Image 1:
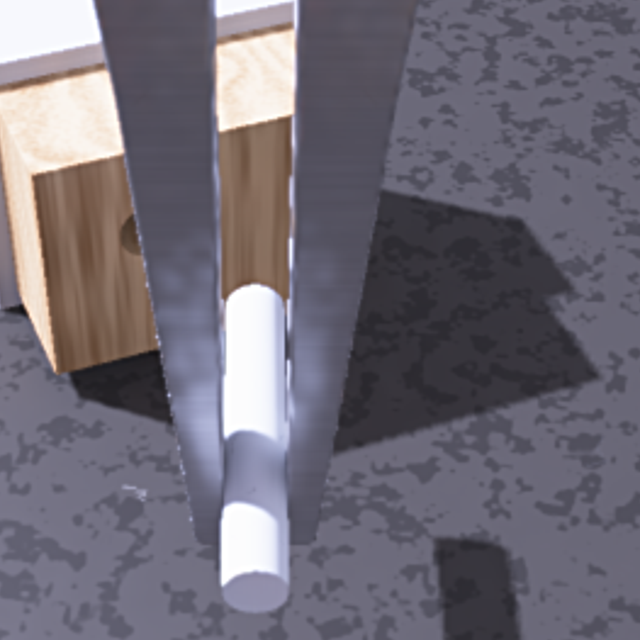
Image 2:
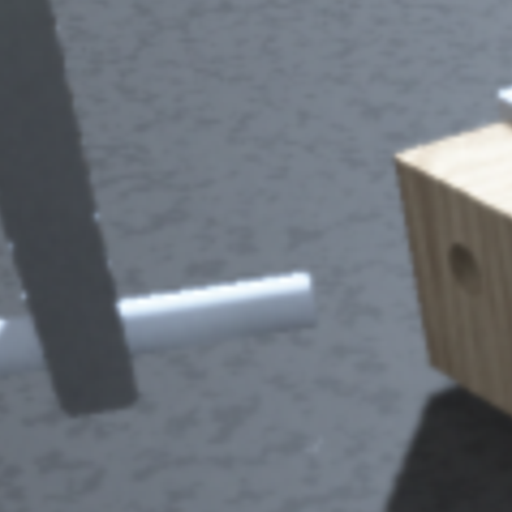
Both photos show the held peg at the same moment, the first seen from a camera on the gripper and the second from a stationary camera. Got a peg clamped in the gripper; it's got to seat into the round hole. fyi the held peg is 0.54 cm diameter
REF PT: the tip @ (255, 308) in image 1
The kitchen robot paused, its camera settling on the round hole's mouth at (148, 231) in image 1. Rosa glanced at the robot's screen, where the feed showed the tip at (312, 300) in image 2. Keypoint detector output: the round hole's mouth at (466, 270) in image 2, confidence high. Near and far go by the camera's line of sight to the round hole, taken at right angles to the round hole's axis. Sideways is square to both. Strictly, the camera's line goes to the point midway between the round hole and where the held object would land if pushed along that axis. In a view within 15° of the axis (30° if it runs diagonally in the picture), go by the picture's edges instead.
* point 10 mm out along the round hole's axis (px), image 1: (181, 290)
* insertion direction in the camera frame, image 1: [-0.37, -0.73, 0.58]
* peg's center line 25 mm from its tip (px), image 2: (46, 341)
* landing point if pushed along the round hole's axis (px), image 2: (480, 243)
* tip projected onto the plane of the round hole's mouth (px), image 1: (182, 185)

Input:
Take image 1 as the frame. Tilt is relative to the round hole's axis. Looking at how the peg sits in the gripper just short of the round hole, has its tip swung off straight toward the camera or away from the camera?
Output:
Its tip has swung 9° away from the camera.

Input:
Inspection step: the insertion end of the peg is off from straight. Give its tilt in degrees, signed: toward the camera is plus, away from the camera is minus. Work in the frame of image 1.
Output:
-9°

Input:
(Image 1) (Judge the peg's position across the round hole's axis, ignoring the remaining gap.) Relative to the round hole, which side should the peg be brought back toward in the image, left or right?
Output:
Left

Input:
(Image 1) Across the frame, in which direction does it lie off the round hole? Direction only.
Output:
right

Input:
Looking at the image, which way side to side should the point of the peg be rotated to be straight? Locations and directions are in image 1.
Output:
Left

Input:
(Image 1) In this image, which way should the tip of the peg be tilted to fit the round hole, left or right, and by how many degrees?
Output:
Left, 20 degrees

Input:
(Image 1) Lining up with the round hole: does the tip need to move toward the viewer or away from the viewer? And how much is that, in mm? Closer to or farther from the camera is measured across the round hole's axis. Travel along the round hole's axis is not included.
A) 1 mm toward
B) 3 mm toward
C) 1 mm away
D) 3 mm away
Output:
D

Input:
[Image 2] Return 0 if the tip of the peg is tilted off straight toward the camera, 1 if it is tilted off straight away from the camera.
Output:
0
